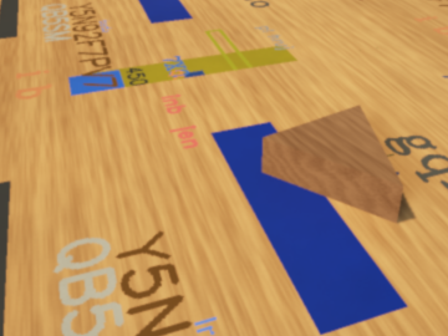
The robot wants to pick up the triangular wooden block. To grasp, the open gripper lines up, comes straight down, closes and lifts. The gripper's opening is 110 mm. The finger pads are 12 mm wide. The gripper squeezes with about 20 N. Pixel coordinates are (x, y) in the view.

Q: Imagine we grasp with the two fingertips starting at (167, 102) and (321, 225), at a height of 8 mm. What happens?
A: The fingers miss it, and close on air.
